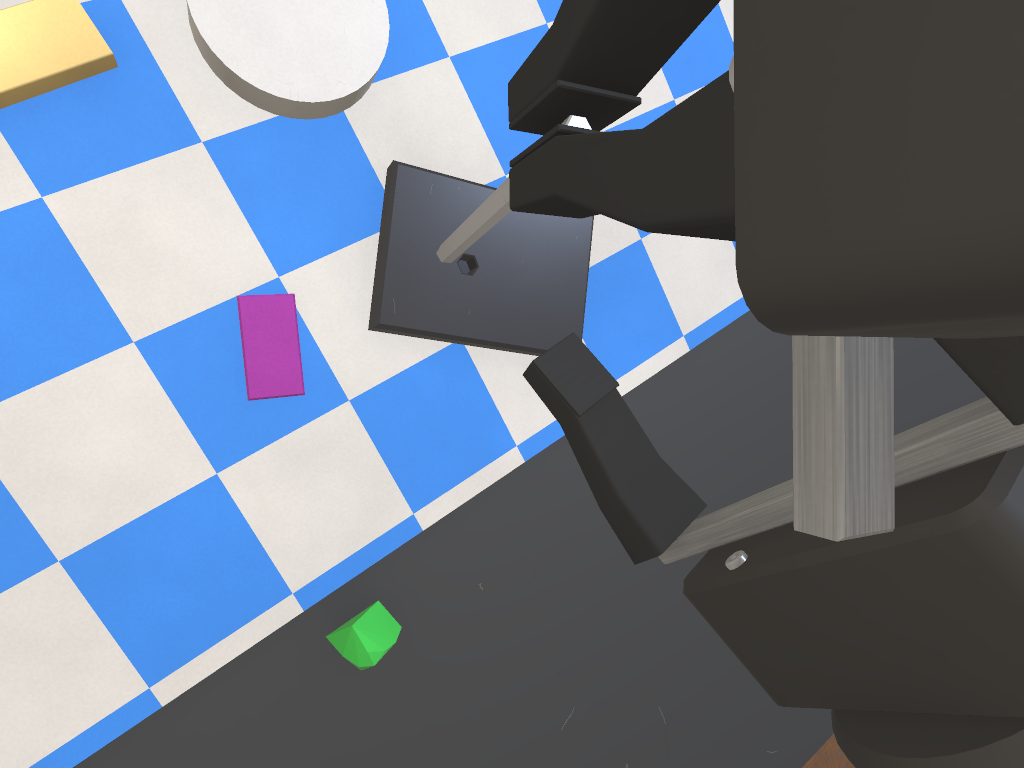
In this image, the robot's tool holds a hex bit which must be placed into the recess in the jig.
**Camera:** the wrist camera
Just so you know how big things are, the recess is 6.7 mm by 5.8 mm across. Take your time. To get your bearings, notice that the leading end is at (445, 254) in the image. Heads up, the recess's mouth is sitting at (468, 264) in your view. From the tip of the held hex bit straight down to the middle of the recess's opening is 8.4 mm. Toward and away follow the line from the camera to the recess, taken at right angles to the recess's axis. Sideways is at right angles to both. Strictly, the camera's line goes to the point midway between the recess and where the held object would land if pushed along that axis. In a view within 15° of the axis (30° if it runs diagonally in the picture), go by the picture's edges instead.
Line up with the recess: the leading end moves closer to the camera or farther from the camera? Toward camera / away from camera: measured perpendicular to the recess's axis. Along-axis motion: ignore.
farther
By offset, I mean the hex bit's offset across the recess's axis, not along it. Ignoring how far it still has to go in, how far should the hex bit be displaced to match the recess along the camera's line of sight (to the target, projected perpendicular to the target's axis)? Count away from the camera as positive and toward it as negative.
+8.4 mm
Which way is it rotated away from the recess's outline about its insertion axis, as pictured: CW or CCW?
CCW
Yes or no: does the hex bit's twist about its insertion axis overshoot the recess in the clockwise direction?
No
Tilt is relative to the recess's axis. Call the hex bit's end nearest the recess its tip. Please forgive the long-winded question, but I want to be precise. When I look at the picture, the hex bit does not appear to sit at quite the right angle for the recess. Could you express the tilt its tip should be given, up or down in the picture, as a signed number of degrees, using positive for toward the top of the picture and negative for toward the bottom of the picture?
+4°
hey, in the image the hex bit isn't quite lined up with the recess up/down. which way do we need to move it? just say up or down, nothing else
down
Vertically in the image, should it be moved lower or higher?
Lower
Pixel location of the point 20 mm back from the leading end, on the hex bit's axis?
(467, 234)
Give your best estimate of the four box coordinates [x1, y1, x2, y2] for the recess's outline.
[458, 255, 477, 274]
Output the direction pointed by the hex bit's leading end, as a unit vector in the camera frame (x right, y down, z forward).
[-0.39, 0.08, 0.92]
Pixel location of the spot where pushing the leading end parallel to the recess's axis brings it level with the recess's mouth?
(437, 259)
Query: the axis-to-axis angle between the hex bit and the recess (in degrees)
4
